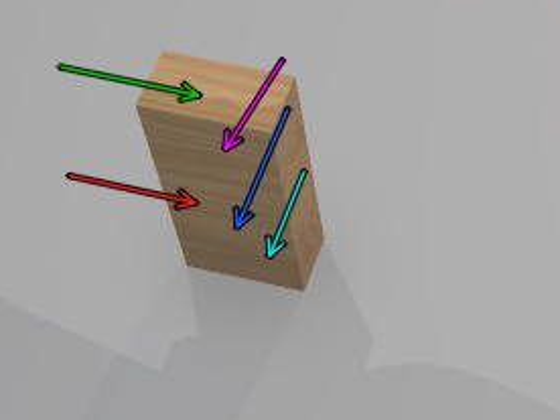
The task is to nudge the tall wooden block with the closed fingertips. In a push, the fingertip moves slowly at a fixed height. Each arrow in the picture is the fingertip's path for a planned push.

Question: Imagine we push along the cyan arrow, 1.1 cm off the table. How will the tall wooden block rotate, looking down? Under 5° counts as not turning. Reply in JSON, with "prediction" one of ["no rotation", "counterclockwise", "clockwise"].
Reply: {"prediction": "clockwise"}
